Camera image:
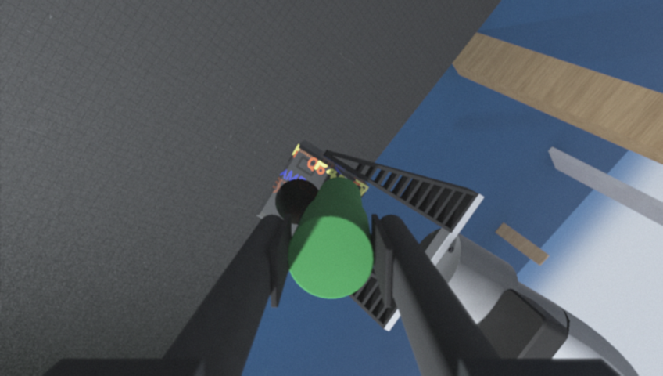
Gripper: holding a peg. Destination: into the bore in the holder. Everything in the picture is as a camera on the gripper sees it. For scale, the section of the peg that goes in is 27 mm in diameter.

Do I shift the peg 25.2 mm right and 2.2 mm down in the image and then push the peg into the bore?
Not yet. That move goes the wrong way. Swing the peg's rear end 2.9° right, pivoting on its leading end. Move the peg 25.2 mm left and 2.2 mm down in the image. Then slide it straight in.

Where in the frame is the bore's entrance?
x=298, y=201

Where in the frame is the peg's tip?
x=339, y=198

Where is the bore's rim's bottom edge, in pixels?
x=298, y=224

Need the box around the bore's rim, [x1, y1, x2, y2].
[275, 178, 321, 224]

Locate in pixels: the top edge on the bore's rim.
x=298, y=178

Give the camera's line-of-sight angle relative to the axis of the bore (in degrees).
13.2°

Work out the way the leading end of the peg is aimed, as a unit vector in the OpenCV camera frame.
[0.05, -0.17, 0.98]

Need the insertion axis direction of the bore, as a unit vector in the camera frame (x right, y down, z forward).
[0.00, -0.17, 0.98]

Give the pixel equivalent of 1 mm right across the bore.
1.6

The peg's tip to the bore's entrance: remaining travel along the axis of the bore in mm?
Unclear from nearly end-on: probably 0 to 9 mm. A side view would help.

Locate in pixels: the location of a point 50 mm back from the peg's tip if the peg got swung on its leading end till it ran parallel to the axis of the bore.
x=341, y=219

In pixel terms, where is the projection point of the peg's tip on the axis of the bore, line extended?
x=298, y=202

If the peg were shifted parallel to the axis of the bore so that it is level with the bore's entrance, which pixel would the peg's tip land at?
x=339, y=198
